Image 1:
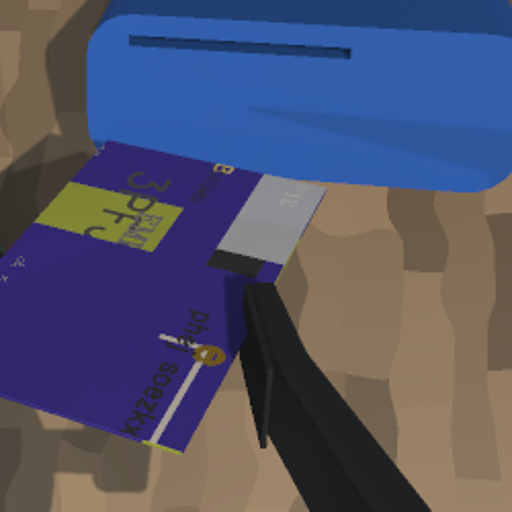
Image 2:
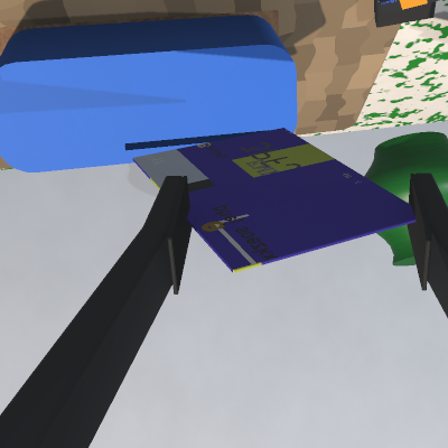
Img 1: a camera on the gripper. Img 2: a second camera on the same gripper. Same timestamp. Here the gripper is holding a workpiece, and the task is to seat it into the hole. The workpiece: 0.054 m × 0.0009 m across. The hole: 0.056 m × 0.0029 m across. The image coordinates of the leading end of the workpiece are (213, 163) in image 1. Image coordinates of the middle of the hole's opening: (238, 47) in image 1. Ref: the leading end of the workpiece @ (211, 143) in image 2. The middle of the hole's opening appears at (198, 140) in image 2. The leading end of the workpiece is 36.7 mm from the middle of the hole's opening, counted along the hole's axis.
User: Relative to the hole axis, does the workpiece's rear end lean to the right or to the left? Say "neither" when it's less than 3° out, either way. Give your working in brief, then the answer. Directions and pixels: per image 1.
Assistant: Tip at (213, 163)
50 mm back along its center line: (123, 288)
If it were straight, that would be at (189, 282)
The difference has a component of 64.5 px to the left
At about 5.13 px/mm, that's 64.5 / 5.13 = 12.6 mm
Its rear end leans asin(12.6 / 50) = 15° that way, so its tip points to the right
So: Left
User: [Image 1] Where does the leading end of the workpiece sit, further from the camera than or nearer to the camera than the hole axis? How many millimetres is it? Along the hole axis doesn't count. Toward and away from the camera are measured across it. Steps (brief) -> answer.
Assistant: Image 1: tip at (213, 163), hole at (238, 47)
Image 2: tip at (211, 143), hole at (198, 140)
Let g be the gap along the axis, d the offset away from image 1's camera, and s the offset to the right in image 1
s ≈ -0.5 mm
In image 1 it looks 27.0 mm out along the axis: 0.36 g + 0.93 d = 27.0
In image 2 it looks 1.8 mm out along the axis: 0.4 g - 0.89 d - 0.22 s = 1.8
Solving: g = 37.0 mm, d = 14.7 mm
So: Further, 14.7 mm
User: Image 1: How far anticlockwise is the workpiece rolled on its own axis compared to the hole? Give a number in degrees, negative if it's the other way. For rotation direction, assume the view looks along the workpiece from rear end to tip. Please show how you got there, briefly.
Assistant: Across its tip, its midline runs from (112, 142) to (321, 187)
Matched to the hole, that would run from (112, 142) to (321, 187)
So it's rolled about 0°
So: 0
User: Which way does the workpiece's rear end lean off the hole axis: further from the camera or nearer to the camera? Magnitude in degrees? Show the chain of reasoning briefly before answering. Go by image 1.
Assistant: Tip at (213, 163)
50 mm back along its center line: (123, 288)
If it were straight, that would be at (189, 282)
The difference has a component of 24.8 px further from the camera
At about 4.23 px/mm, that's 24.8 / 4.23 = 5.9 mm
Its rear end leans asin(5.9 / 50) = 7° that way, so its tip points nearer to the camera
So: Further, 7°
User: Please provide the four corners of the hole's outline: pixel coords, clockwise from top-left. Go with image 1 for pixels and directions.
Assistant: (128, 35), (352, 48), (350, 59), (128, 45)
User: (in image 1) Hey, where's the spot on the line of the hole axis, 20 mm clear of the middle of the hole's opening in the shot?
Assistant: (232, 77)
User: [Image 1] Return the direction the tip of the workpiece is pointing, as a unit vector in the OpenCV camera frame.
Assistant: [0.42, -0.56, 0.71]
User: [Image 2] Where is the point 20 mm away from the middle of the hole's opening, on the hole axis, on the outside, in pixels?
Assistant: (203, 161)
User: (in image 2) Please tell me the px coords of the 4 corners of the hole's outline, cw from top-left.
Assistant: (124, 143), (269, 130), (270, 136), (125, 150)
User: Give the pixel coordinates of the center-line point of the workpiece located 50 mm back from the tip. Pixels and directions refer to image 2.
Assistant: (274, 192)
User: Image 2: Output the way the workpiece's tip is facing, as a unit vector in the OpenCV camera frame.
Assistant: [-0.47, -0.30, 0.83]
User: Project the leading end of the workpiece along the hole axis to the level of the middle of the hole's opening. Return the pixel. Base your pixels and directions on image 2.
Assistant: (202, 104)
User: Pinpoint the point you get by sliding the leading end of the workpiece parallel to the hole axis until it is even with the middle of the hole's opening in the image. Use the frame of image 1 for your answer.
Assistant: (226, 99)
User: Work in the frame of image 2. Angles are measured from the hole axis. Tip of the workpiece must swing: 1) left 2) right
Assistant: 2
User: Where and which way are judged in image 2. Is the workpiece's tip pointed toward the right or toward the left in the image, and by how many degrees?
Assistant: Toward the left, 16°
